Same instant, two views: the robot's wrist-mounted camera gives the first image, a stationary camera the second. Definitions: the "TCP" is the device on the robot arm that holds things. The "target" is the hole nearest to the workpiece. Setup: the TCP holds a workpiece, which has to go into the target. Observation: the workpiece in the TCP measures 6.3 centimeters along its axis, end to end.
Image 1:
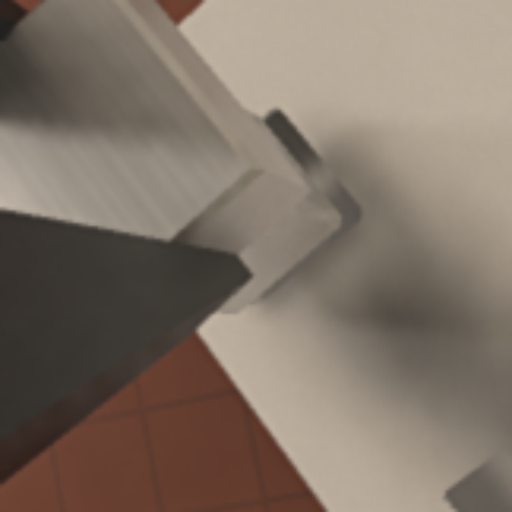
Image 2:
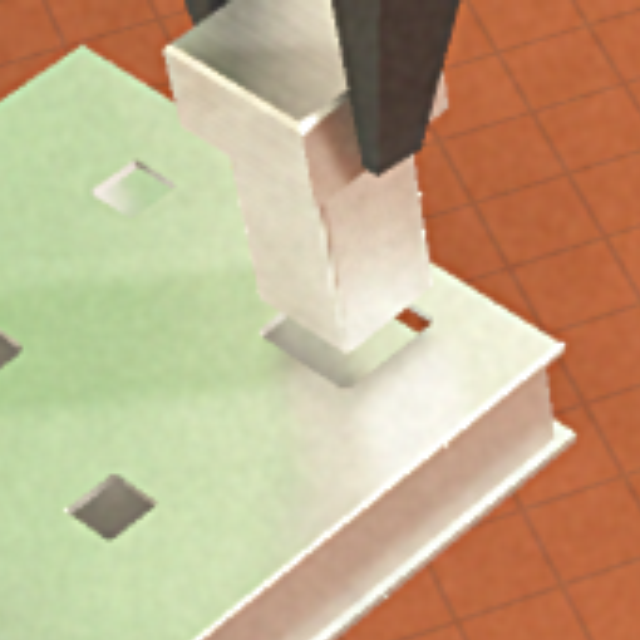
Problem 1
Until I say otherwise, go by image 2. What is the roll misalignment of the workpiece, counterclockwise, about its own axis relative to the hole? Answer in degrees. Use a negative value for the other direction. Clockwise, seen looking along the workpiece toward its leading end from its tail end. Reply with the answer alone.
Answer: 1
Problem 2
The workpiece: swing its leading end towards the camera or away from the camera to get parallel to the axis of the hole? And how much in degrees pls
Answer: towards, 1 degree
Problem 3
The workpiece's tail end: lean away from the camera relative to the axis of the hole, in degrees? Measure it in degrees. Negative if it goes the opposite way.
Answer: -1
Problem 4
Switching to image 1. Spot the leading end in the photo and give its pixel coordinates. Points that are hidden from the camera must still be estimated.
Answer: x=245, y=214
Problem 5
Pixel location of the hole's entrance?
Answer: x=264, y=205
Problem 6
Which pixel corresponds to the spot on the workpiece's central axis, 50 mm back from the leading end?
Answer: x=111, y=172
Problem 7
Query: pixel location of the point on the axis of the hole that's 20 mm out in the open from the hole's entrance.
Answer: x=225, y=193
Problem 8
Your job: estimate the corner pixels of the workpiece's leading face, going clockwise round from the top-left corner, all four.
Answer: x=160, y=208, x=255, y=121, x=337, y=221, x=236, y=308
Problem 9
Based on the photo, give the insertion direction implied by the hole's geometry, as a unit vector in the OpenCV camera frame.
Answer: [0.36, 0.08, 0.93]
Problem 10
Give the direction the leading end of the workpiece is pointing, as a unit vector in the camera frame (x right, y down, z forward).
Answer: [0.37, 0.10, 0.92]
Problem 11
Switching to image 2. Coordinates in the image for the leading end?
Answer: x=346, y=293
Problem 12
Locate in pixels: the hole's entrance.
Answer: x=346, y=325
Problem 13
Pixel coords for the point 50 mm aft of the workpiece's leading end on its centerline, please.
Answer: x=310, y=91
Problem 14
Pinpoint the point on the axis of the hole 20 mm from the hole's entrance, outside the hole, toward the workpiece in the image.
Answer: x=330, y=248
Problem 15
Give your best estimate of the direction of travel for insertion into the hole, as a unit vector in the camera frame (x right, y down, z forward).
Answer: [0.02, 0.58, 0.82]
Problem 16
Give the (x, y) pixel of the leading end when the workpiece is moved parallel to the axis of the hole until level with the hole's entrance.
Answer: x=351, y=317
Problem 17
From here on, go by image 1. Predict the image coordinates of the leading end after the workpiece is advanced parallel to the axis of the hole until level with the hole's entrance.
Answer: x=257, y=217
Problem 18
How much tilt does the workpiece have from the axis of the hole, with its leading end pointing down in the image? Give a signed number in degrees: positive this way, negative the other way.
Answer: 1
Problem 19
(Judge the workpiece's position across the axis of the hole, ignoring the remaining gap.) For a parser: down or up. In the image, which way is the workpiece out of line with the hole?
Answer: down
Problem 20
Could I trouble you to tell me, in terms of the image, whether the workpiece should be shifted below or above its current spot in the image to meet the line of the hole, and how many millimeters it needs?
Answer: Above, 2.3 mm
